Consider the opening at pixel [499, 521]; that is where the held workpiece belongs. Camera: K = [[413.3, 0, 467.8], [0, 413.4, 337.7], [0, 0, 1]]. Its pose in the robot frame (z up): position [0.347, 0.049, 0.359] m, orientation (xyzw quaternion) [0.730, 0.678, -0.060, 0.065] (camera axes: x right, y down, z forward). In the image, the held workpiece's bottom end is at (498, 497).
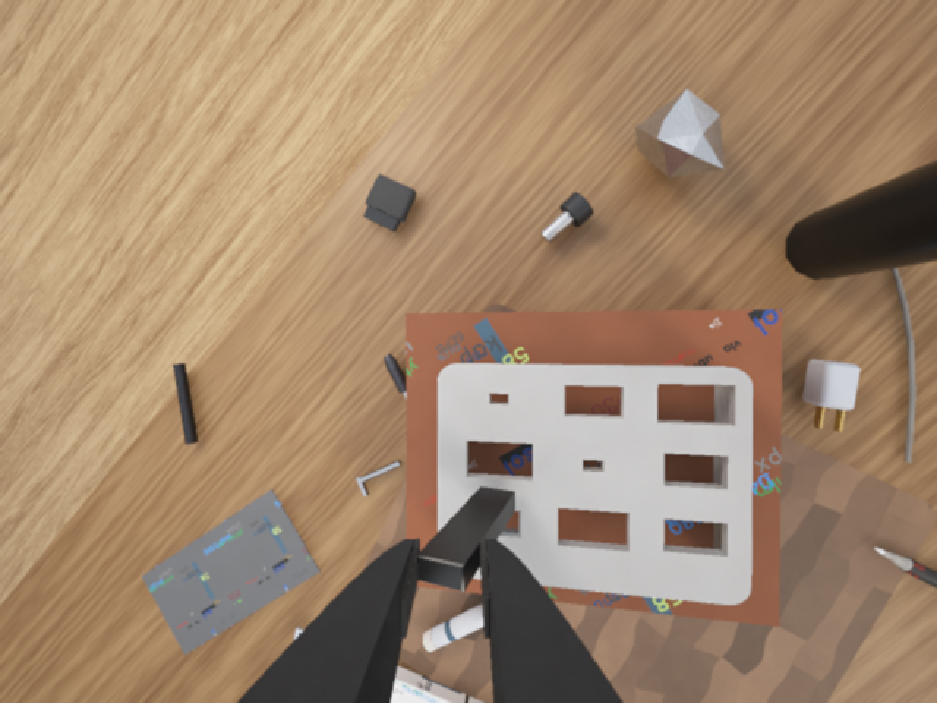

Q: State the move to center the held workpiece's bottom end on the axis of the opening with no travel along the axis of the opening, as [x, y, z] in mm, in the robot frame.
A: [15.7, -1.0, 0.0]
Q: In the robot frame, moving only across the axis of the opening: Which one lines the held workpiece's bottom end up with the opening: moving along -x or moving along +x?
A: +x
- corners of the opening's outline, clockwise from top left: (479, 509), (518, 512), (518, 534), (479, 531)
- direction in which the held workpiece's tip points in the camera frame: [0.37, -0.03, 0.93]
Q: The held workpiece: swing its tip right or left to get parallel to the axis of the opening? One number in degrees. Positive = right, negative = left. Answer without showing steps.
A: -11
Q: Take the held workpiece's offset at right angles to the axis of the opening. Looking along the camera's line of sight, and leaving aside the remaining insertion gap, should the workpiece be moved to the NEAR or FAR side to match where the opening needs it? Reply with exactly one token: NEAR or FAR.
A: FAR
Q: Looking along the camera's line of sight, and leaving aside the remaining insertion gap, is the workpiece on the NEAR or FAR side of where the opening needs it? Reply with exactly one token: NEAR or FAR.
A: NEAR
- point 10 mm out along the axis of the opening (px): (497, 529)
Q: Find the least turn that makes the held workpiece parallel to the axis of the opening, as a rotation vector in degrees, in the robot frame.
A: [-11, 0, 0]
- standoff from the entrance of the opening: 3.1 mm
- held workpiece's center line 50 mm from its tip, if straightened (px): (487, 539)
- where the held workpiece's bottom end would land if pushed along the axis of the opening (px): (498, 495)
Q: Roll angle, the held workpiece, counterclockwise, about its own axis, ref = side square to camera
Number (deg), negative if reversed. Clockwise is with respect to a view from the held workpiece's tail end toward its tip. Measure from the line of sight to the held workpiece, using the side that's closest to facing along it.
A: 36
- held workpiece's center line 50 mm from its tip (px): (466, 538)
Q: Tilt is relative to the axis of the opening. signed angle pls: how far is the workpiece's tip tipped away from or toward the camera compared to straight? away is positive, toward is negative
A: -4°
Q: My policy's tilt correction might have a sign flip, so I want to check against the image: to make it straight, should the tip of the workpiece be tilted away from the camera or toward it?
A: The tip should be tilted away from the camera.
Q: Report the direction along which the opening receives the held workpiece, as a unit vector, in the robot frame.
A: [0.00, 0.00, -1.00]
